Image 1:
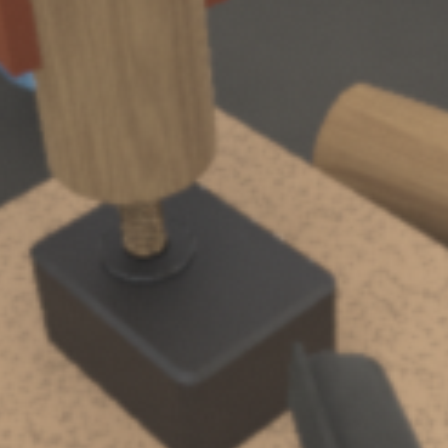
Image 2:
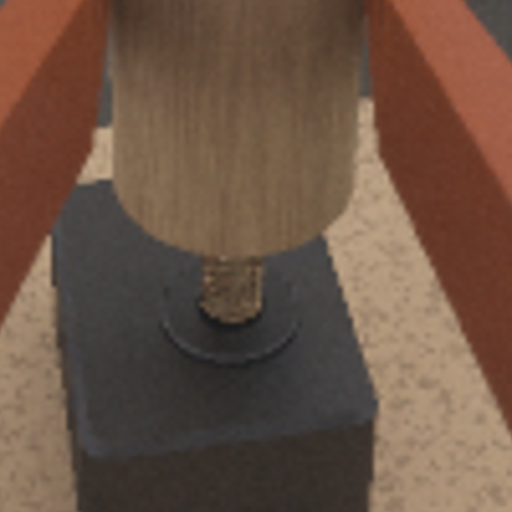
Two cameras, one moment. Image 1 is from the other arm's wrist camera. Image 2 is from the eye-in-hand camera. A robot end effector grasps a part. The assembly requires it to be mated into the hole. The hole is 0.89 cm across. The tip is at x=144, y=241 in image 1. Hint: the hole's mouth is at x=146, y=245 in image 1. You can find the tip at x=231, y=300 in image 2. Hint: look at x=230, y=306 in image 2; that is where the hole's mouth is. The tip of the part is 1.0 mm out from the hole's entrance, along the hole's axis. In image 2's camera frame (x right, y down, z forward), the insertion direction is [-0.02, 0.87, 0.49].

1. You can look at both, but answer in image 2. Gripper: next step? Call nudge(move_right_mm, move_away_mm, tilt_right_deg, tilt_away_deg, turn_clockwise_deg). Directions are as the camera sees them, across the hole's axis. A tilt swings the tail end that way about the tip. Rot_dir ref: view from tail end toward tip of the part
nudge(-0.2, 0.1, 0, 0, 0)

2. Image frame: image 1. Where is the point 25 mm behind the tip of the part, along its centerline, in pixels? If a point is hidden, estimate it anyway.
x=130, y=133

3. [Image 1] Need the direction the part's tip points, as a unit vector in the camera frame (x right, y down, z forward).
[0.10, 0.81, 0.58]

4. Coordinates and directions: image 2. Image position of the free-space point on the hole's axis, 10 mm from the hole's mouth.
x=231, y=248

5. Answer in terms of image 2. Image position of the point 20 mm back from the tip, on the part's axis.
x=234, y=181

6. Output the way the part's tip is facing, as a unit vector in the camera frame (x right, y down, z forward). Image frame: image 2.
[-0.02, 0.87, 0.49]

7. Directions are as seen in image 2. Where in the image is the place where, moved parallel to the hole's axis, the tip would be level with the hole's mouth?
x=231, y=306

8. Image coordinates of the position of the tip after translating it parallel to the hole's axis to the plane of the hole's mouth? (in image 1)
x=145, y=245

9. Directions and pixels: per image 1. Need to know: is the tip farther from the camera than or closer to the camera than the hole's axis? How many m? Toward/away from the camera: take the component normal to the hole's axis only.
0.0000 m

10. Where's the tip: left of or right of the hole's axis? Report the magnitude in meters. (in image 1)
0.0002 m left
